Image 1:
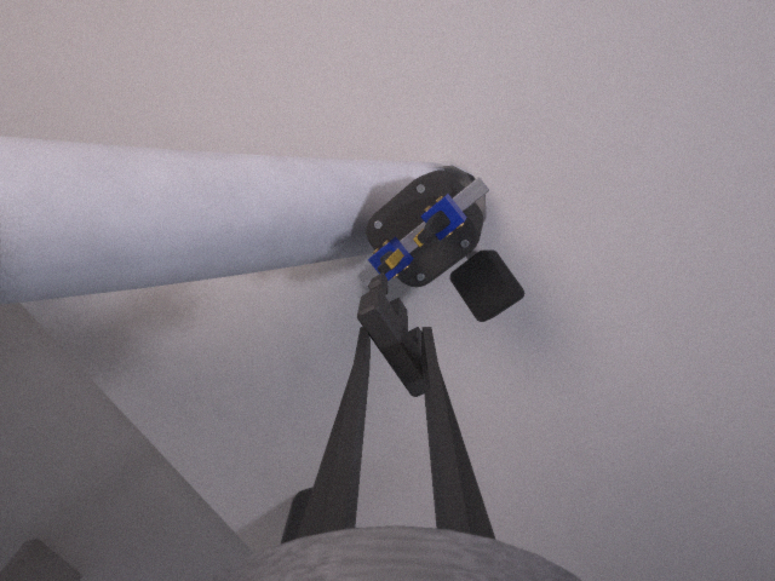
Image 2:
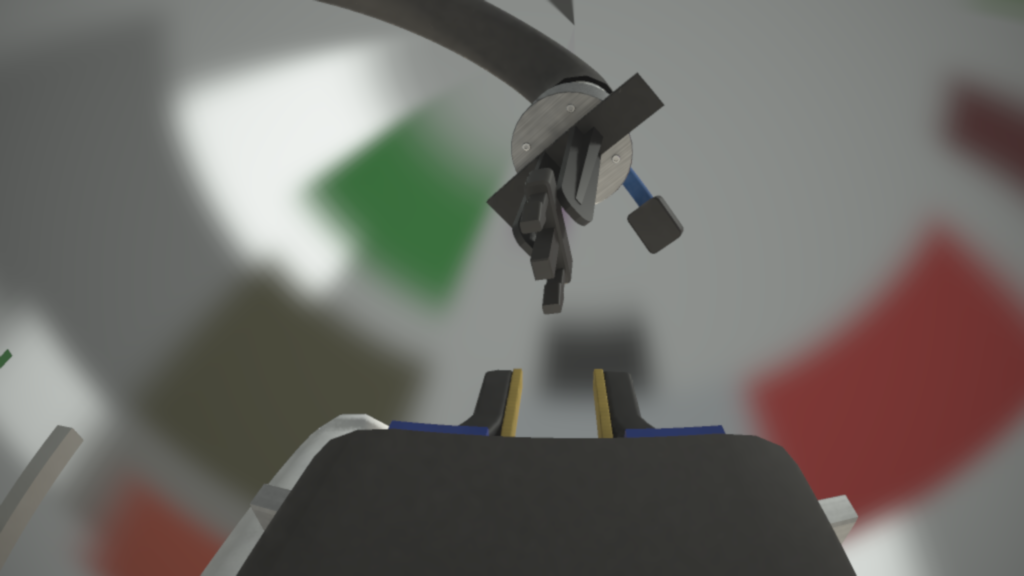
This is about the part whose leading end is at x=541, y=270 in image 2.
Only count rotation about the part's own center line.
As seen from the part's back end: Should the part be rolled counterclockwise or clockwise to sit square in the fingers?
Clockwise

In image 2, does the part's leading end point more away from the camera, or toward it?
Toward

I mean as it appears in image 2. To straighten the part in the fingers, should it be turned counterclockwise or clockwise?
Counterclockwise

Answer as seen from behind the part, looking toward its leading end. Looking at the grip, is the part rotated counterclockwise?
Yes

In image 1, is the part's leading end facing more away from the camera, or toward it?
Away

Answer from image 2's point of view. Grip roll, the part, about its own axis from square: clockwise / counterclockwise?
Clockwise
